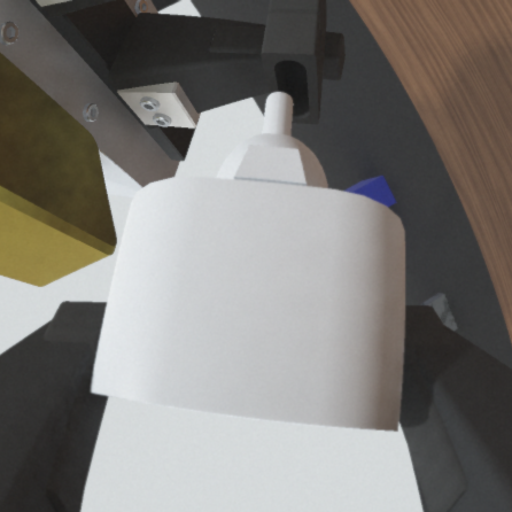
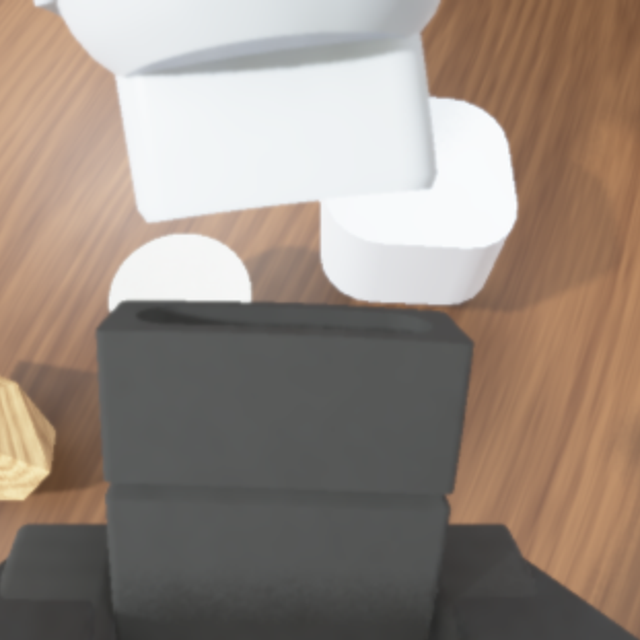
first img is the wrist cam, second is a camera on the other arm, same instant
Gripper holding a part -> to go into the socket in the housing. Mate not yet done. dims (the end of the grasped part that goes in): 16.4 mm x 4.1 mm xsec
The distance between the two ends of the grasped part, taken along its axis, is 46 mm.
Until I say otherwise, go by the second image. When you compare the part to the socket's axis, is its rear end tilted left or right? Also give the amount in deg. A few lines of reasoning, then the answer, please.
Leading end at (287, 202)
10 mm back along its center line: (261, 24)
If it were straight, that would be at (291, 21)
The difference has a component of 30.2 px left
At about 19.12 px/mm, that's 30.2 / 19.12 = 1.6 mm
Its rear end leans asin(1.6 / 10) = 9° that way, so its leading end points right
=> Left, 9°

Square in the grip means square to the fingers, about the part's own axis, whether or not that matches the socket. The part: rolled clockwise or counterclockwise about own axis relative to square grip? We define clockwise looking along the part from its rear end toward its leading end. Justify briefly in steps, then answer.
Across its leading end, its midline runs from (151, 221) to (430, 189)
Square in the fingers, that would run from (154, 220) to (430, 189)
So it's rolled about 5° counterclockwise
=> Counterclockwise

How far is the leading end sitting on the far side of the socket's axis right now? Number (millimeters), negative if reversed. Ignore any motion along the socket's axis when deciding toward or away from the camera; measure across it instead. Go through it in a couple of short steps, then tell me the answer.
The second image: leading end at (287, 202), socket at (285, 316)
The first image: leading end at (278, 124), socket at (293, 92)
Let g be the gap along the axis, d the offset away from the second image's camera, and s the offset to the right in the second image
s ≈ -0.1 mm
In the second image it looks 6.3 mm out along the axis: 0.97 g + 0.22 d = 6.3
In the first image it looks -1.7 mm across the axis (right is positive): 0.99 d + 0.11 s = -1.7
Solving: g = 6.9 mm, d = -1.7 mm
=> -1.7

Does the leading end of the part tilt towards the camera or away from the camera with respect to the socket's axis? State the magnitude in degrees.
Towards, 3°

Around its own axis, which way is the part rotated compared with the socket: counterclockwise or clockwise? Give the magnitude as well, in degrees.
Clockwise, 7°
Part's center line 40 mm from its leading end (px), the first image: (250, 375)
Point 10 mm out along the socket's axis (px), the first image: (287, 142)
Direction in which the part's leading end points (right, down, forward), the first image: [0.14, -0.94, 0.30]
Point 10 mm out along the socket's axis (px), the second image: (290, 144)
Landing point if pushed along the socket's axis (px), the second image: (283, 323)
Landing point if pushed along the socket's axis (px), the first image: (283, 91)
